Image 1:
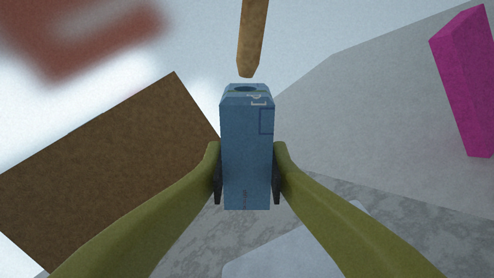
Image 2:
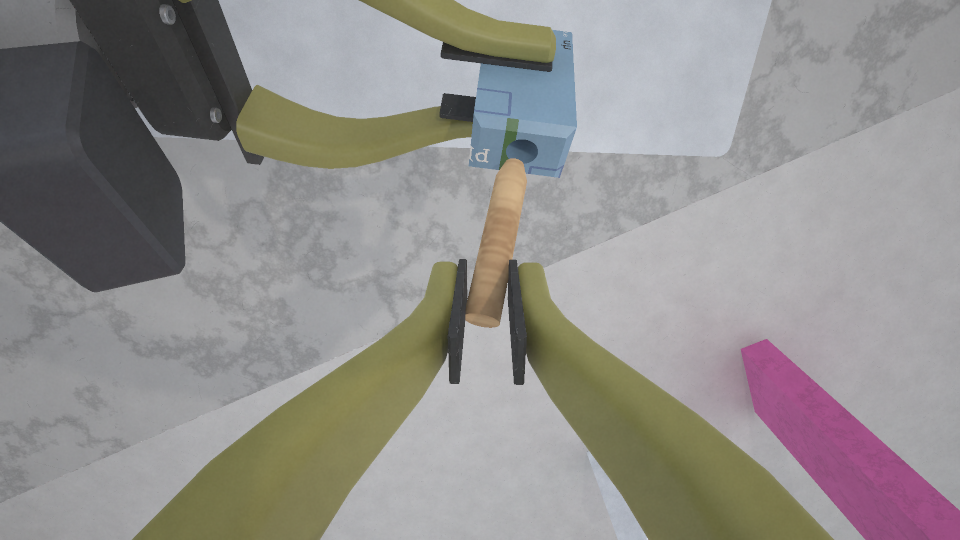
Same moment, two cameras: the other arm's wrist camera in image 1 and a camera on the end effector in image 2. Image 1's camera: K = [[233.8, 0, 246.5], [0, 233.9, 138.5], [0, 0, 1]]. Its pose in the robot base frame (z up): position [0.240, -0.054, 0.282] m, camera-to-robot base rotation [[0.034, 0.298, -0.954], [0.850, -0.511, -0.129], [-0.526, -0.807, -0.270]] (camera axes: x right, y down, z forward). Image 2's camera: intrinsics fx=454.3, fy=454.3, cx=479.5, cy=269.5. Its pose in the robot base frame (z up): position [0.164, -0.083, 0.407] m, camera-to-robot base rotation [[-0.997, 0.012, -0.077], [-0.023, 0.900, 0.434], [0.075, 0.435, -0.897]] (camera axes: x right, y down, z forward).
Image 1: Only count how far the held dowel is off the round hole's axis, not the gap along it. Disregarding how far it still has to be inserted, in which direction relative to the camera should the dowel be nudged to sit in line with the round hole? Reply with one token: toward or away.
away
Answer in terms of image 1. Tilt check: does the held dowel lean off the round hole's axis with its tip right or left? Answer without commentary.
Left
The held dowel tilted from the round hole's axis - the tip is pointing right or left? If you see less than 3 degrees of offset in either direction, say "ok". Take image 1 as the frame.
Left
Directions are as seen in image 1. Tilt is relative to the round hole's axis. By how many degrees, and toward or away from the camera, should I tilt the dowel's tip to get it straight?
6 degrees, toward the camera.
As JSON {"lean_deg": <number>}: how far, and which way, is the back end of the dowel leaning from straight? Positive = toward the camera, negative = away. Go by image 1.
{"lean_deg": 6}
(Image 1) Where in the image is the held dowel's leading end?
(245, 76)
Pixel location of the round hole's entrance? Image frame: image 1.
(245, 88)
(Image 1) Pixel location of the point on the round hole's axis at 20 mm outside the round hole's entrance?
(245, 35)
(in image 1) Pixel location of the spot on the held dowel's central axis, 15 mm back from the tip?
(251, 35)
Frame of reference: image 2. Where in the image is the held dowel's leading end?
(514, 164)
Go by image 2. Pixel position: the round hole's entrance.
(522, 151)
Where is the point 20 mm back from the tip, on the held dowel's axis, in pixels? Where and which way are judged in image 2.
(502, 223)
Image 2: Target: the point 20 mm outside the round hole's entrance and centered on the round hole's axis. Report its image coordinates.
(519, 203)
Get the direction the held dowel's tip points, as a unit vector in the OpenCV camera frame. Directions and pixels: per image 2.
[0.20, -0.88, 0.43]
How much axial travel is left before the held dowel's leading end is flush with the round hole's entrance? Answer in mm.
5.5 mm
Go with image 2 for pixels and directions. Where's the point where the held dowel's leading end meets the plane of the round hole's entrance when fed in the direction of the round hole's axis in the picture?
(515, 151)
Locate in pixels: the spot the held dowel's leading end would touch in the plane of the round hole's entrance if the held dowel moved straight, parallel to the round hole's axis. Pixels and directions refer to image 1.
(245, 89)
